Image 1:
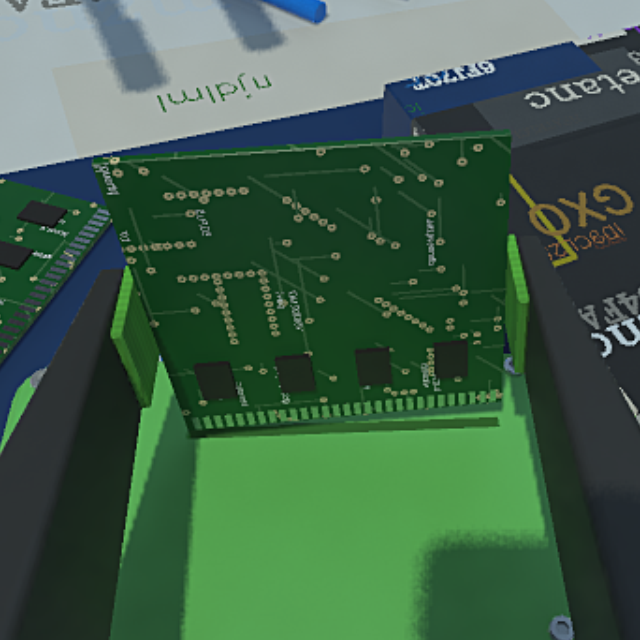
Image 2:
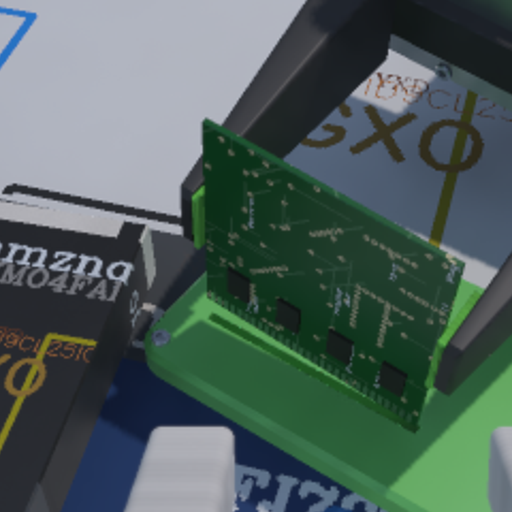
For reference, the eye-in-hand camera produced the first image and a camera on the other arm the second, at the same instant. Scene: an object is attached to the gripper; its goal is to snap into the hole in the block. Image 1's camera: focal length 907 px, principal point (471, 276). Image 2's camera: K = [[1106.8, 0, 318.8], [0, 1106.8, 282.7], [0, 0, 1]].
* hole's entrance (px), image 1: (347, 427)
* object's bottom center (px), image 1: (347, 413)
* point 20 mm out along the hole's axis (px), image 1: (347, 365)
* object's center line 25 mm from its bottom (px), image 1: (333, 325)
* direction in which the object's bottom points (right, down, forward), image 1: [0.00, 0.72, 0.70]
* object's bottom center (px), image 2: (309, 358)
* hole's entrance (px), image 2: (309, 370)
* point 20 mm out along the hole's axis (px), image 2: (310, 317)
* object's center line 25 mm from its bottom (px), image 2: (316, 299)
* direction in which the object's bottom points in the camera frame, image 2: [-0.06, 0.57, 0.82]
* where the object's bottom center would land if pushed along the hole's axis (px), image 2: (309, 370)
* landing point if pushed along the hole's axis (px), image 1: (347, 427)
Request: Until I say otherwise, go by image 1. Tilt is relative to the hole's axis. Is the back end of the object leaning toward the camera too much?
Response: No
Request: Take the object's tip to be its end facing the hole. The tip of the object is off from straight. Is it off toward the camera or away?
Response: toward
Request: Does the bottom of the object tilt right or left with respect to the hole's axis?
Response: right
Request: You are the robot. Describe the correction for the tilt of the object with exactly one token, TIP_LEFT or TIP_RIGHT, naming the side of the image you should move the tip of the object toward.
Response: TIP_LEFT
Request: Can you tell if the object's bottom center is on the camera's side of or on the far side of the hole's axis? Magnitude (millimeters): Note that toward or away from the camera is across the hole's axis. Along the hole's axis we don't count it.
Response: 0.0 mm
